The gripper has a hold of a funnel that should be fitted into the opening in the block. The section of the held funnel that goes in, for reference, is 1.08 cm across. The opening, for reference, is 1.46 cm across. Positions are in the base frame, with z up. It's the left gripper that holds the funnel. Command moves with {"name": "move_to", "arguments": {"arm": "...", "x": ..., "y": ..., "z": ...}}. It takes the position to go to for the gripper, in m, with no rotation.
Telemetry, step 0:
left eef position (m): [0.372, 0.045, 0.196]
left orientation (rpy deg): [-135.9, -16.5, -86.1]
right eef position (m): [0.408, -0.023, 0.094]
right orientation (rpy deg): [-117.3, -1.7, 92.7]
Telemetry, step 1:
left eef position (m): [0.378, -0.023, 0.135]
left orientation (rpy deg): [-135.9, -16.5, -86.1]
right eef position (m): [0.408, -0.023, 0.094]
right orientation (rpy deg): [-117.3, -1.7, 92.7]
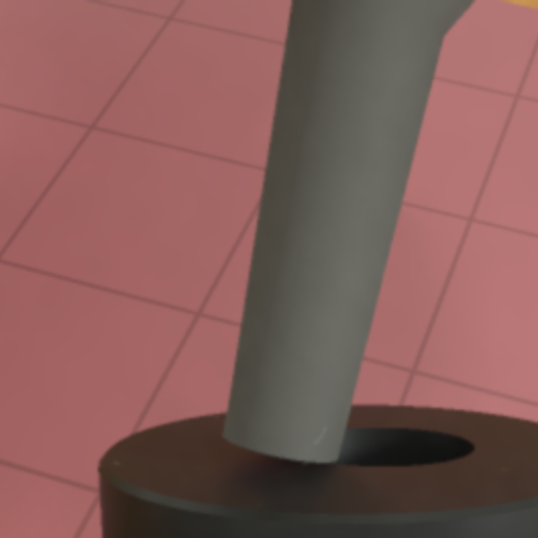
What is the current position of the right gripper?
[0.408, -0.023, 0.094]
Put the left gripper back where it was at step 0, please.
{"name": "move_to", "arguments": {"arm": "left", "x": 0.372, "y": 0.045, "z": 0.196}}
